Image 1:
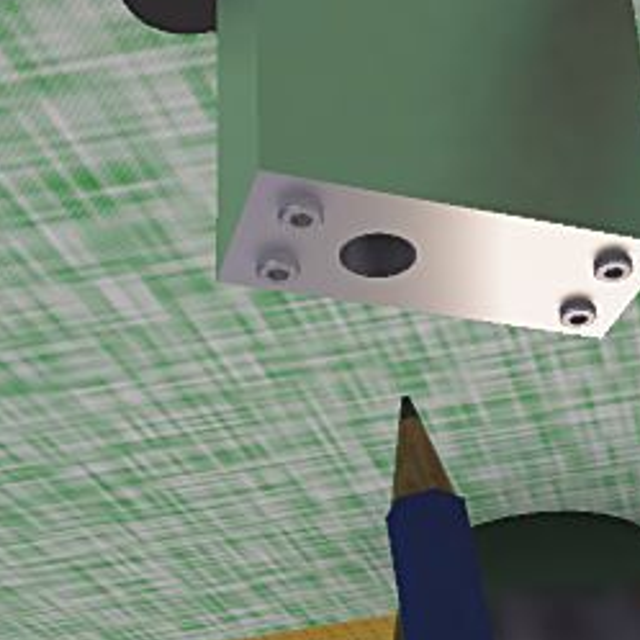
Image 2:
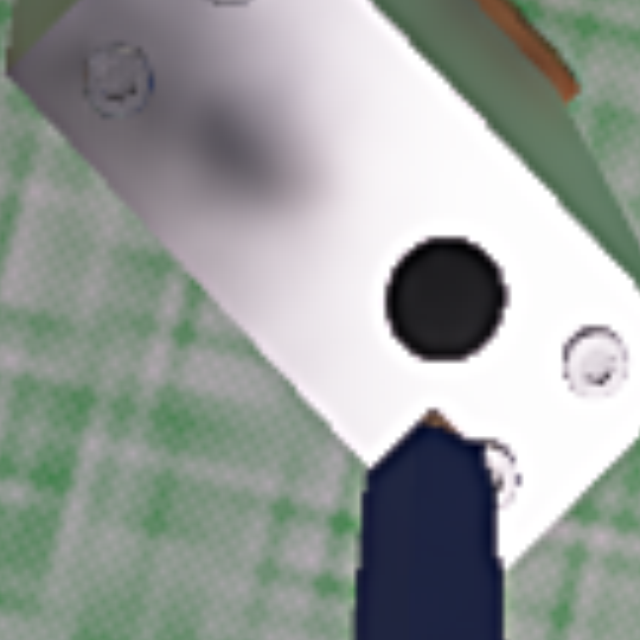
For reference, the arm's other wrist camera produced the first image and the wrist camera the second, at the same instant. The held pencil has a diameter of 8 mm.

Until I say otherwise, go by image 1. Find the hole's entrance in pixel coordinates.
[378, 255]

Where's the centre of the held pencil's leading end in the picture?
[405, 397]

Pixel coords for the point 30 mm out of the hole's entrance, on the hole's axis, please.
[391, 502]

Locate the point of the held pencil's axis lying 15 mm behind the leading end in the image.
[428, 525]

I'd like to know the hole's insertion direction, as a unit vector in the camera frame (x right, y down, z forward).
[-0.14, -0.88, 0.45]

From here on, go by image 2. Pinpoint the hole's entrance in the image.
[446, 299]

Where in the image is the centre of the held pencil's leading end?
[434, 413]

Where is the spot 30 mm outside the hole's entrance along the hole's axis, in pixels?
[498, 461]

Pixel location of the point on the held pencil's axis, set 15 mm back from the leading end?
[432, 504]

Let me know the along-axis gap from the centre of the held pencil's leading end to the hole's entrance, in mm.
19.1

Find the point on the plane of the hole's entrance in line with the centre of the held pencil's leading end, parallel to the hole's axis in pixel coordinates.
[406, 313]

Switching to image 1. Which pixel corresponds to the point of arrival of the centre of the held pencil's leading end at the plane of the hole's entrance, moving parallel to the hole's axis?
[395, 244]

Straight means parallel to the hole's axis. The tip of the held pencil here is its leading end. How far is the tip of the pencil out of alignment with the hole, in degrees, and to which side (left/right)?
5 degrees, left

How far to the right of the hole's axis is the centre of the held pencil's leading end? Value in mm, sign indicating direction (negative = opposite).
2.0

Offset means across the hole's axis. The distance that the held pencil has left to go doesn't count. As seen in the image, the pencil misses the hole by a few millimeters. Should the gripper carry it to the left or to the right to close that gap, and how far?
To the left, 2.0 mm

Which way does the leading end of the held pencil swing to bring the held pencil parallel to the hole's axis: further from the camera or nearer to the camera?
nearer

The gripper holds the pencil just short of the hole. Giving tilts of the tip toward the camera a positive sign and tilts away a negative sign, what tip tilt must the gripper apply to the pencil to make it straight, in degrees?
+2°

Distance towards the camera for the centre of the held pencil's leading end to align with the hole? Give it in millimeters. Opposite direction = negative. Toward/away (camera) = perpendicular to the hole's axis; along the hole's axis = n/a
-2.0

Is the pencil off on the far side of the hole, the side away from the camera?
No
